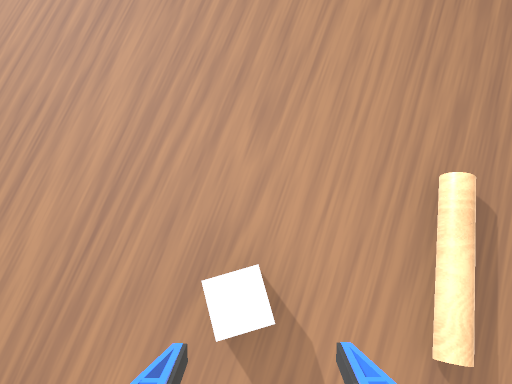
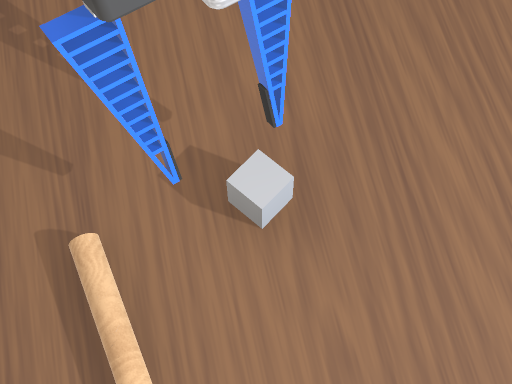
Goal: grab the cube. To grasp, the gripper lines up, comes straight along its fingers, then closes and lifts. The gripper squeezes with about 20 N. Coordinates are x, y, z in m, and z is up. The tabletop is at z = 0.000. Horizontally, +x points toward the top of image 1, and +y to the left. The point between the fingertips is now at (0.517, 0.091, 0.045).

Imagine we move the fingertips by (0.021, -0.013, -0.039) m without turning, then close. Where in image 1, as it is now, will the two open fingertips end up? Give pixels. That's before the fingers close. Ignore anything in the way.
(225, 299) and (343, 299)

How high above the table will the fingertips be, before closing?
0.006 m

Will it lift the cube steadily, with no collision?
No.

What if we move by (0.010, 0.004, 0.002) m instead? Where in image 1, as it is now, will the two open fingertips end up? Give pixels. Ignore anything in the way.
(177, 329) and (325, 328)

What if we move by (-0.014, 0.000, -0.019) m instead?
(193, 379) and (329, 378)
